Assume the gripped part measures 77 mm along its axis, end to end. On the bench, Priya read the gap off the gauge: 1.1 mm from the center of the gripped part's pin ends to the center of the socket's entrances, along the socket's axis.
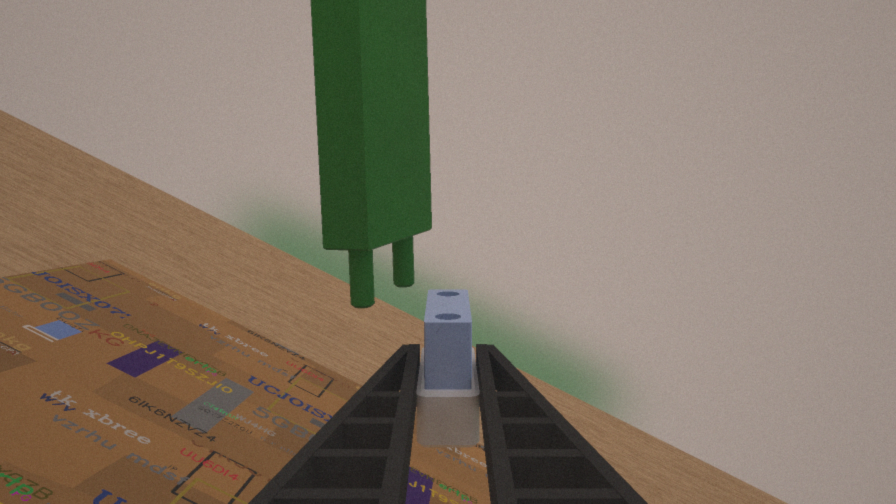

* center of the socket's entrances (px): (448, 304)
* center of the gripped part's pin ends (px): (384, 295)
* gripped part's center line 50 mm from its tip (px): (375, 48)
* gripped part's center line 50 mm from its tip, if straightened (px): (381, 48)
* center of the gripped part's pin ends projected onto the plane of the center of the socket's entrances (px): (384, 300)

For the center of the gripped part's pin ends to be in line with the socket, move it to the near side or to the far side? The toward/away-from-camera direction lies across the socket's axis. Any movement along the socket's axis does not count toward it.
near side

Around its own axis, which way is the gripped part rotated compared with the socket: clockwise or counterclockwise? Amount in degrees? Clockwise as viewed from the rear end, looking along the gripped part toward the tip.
clockwise, 20 deg

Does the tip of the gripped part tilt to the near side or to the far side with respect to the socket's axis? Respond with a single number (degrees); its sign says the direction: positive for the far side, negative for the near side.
0

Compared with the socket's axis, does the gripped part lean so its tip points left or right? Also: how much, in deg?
right, 1 deg

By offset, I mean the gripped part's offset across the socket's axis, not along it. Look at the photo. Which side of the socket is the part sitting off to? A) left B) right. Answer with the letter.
A

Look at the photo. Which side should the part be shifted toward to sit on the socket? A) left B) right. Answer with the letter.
B
